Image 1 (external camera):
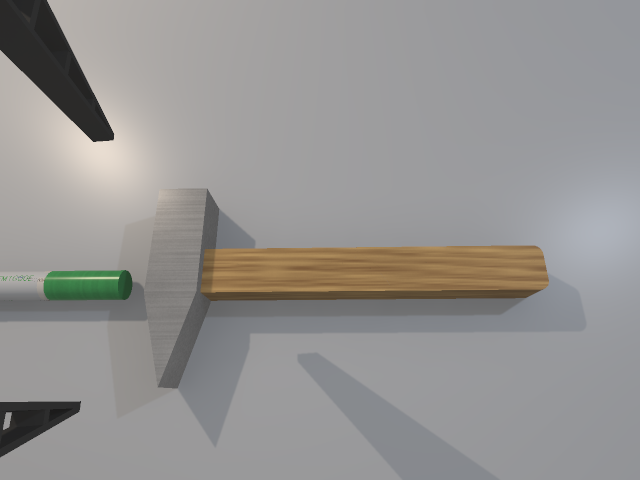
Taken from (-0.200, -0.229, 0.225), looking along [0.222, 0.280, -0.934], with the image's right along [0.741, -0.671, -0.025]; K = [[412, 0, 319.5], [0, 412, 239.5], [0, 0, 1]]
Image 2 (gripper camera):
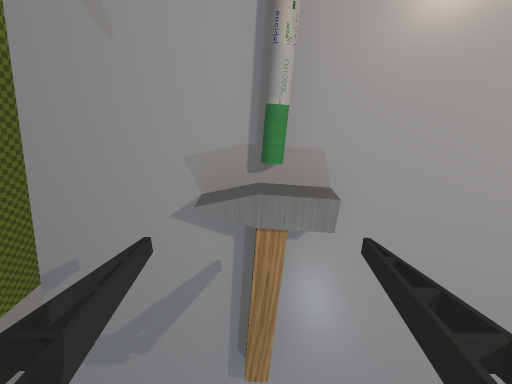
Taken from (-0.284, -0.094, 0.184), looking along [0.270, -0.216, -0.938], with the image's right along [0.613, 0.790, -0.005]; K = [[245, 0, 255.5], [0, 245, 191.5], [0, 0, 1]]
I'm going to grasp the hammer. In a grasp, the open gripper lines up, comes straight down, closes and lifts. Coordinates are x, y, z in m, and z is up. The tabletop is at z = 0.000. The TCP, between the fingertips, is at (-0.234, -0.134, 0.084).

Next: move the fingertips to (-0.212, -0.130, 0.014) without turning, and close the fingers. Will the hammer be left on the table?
No.
